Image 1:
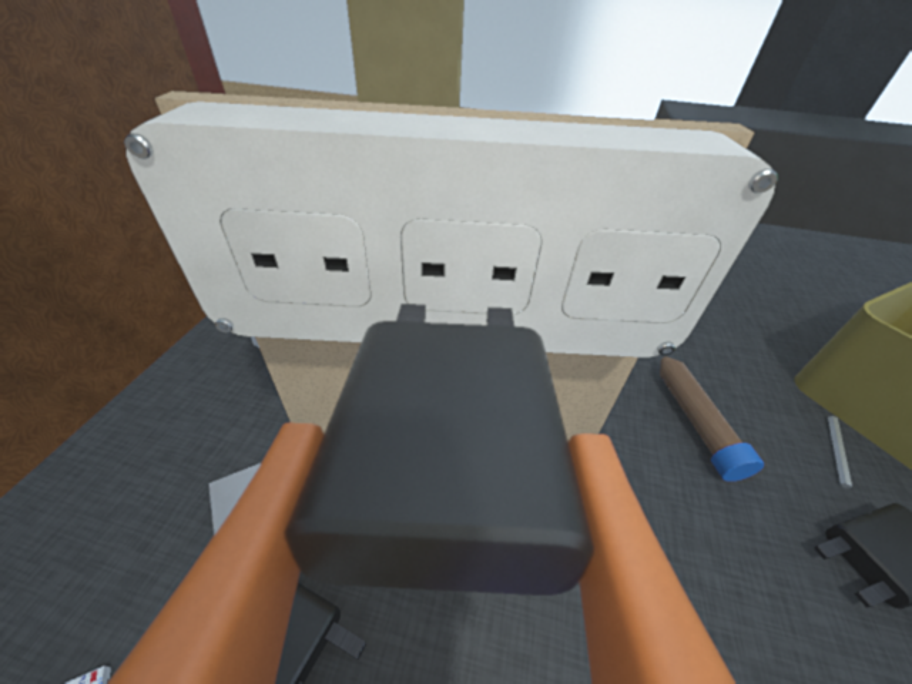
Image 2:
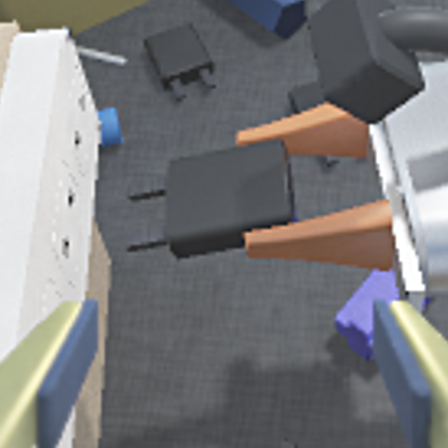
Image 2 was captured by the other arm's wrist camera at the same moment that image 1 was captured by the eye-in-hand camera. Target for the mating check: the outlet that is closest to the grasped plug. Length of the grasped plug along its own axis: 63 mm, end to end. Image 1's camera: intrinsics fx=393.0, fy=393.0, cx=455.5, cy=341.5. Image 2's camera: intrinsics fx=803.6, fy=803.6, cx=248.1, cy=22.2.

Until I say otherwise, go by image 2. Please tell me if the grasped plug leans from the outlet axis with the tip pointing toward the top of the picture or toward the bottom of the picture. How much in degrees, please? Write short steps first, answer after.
Tip at (128, 216)
50 mm back along its center line: (255, 192)
If it were straight, that would be at (258, 202)
The difference has a component of 9.6 px toward the top of the picture
At about 2.72 px/mm, that's 9.6 / 2.72 = 3.5 mm
Its rear end leans asin(3.5 / 50) = 4° that way, so its tip points toward the bottom of the picture
Final answer: down, 4°
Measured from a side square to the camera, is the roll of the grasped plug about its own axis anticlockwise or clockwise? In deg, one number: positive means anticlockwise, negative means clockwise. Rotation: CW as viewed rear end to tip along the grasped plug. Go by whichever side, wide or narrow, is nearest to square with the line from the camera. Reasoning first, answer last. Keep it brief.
Across its tip, its midline runs from (126, 250) to (129, 185)
Square to the camera, that would run from (133, 254) to (122, 179)
So it's rolled about 35° clockwise
Final answer: -35
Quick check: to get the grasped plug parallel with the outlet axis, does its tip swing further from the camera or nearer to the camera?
nearer
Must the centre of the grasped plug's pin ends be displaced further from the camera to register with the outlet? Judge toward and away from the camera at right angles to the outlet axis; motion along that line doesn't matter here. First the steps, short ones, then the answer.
Image 2: tip at (128, 216), outlet at (68, 222)
Image 1: tip at (456, 311), outlet at (468, 271)
Let g be the gap along the axis, d the offset away from image 2's camera, and s the offset downward in image 2
s ≈ 0.6 mm
In image 2 it looks 22.1 mm out along the axis: 0.97 g + 0.25 d = 22.1
In image 1 it looks 10.1 mm out along the axis: 0.55 g + 0.71 d + 0.45 s = 10.1
Solving: g = 24.0 mm, d = -4.8 mm
Final answer: yes
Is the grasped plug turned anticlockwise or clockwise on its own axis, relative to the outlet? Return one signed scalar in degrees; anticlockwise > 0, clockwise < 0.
+1
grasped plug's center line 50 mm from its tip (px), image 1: (444, 476)
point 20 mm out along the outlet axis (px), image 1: (468, 312)
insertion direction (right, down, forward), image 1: [0.03, -0.69, 0.73]
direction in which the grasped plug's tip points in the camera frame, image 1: [0.04, -0.58, 0.82]
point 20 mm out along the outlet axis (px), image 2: (119, 216)
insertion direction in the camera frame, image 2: [-0.99, 0.12, 0.01]
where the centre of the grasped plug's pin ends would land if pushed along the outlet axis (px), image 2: (65, 224)
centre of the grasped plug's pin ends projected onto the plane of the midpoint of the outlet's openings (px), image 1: (458, 261)
